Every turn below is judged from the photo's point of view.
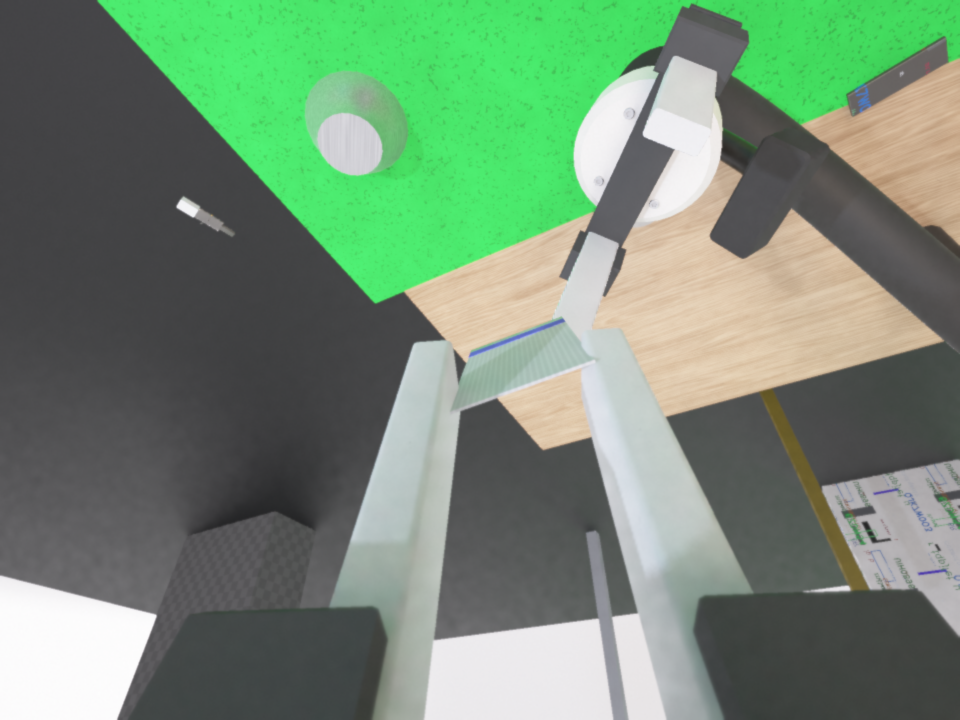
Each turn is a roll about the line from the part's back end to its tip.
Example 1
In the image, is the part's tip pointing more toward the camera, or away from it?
away
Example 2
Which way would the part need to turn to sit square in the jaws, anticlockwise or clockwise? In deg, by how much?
clockwise, 16.6 degrees
